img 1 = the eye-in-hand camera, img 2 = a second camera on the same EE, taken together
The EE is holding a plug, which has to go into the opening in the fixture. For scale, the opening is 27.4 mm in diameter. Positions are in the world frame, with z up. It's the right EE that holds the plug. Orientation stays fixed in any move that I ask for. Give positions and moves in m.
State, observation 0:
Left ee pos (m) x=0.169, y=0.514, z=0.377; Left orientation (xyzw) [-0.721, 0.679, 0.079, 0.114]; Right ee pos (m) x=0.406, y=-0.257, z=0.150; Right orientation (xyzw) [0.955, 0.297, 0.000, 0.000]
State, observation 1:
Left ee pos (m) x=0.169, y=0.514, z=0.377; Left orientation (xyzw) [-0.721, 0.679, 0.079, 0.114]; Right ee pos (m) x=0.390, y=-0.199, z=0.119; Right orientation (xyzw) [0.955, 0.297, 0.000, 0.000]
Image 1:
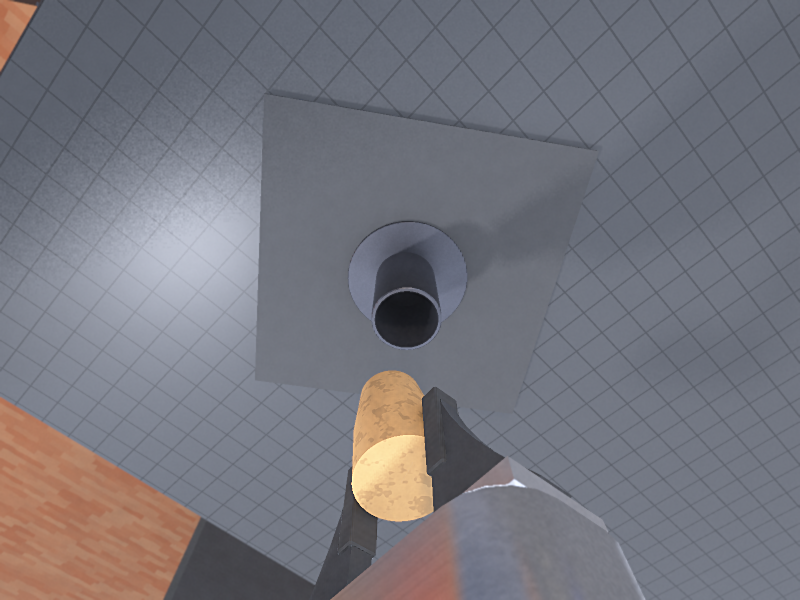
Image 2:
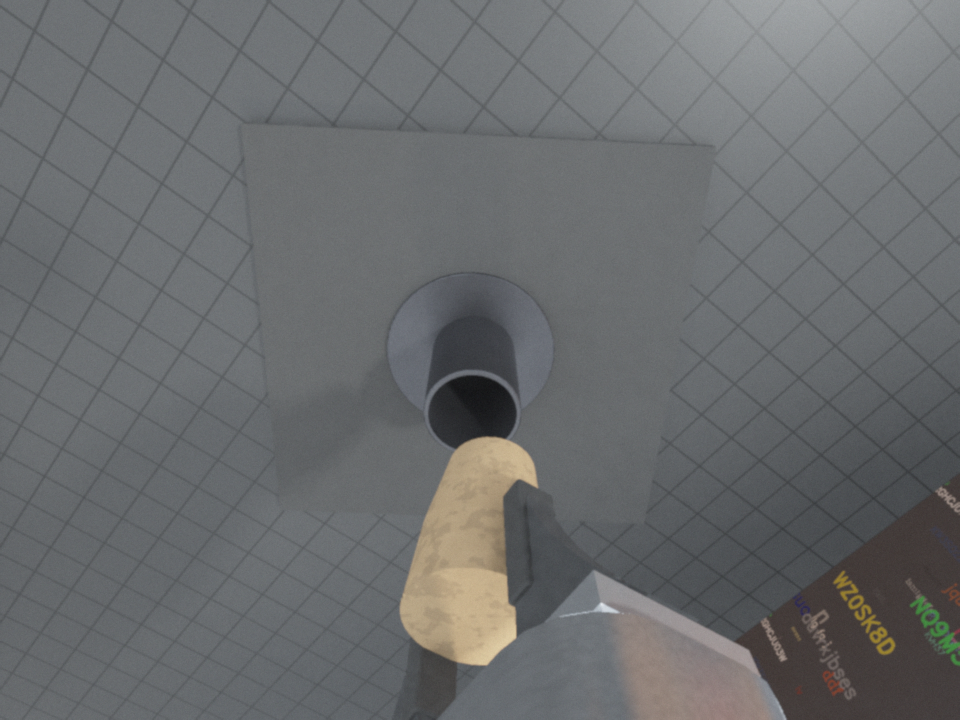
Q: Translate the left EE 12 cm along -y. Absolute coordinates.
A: x=0.169, y=0.394, z=0.377
